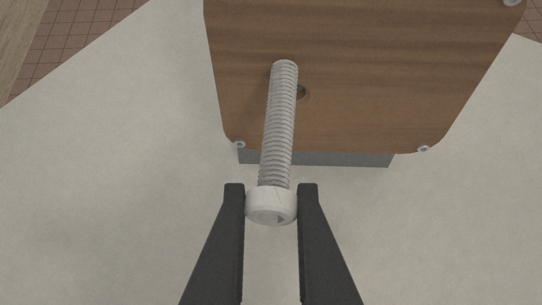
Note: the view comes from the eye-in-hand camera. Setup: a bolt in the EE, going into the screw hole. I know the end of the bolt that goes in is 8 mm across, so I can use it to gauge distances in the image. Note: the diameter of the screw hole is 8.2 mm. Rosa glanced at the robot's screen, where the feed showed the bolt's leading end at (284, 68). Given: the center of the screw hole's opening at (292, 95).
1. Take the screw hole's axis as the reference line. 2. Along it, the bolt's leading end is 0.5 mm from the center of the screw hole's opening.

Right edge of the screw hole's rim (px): (305, 95)
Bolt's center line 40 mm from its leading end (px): (272, 195)
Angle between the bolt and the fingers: 6 degrees
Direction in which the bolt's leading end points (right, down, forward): [0.09, -0.87, 0.49]
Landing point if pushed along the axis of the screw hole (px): (284, 67)

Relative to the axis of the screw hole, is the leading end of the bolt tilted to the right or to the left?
Right

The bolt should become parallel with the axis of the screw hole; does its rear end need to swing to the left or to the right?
Right

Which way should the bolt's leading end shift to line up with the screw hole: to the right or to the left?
Right

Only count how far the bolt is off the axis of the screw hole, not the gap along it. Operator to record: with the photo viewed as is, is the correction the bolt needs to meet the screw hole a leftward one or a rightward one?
Rightward

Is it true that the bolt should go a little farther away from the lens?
Yes

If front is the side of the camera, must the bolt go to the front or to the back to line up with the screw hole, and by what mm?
To the back, 12.3 mm.

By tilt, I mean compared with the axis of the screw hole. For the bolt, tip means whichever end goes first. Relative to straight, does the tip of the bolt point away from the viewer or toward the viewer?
toward

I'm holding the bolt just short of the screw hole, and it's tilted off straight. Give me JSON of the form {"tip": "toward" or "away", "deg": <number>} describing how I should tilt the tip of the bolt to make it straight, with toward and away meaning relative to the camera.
{"tip": "away", "deg": 4}
